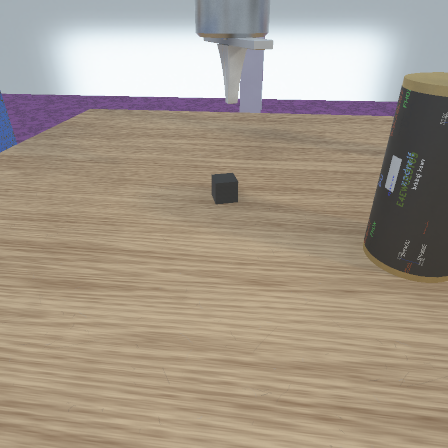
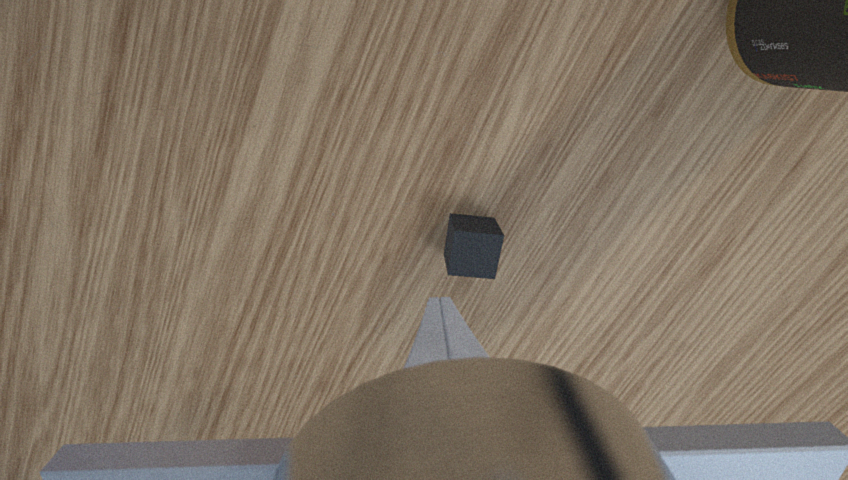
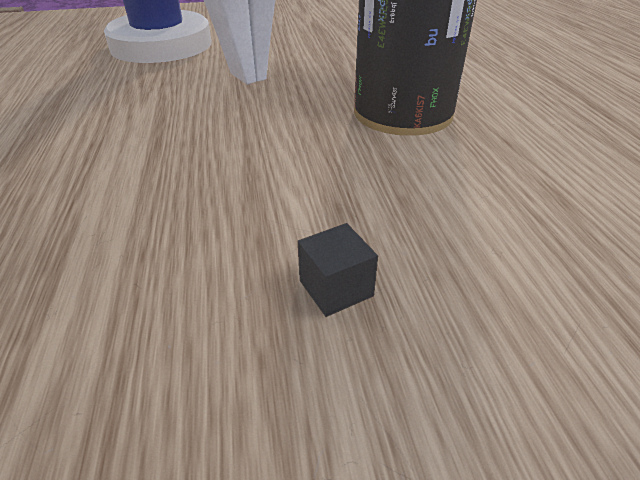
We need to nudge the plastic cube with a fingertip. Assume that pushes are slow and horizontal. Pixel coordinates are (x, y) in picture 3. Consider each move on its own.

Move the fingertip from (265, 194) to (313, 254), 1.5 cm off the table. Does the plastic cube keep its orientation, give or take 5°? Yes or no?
No

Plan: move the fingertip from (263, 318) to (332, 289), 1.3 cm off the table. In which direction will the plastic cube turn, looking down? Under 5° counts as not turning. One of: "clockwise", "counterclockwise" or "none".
counterclockwise

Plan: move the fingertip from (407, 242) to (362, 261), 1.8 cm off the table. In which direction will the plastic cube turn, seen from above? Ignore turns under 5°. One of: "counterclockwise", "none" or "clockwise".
clockwise

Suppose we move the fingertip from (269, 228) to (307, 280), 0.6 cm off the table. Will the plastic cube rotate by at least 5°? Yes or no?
Yes
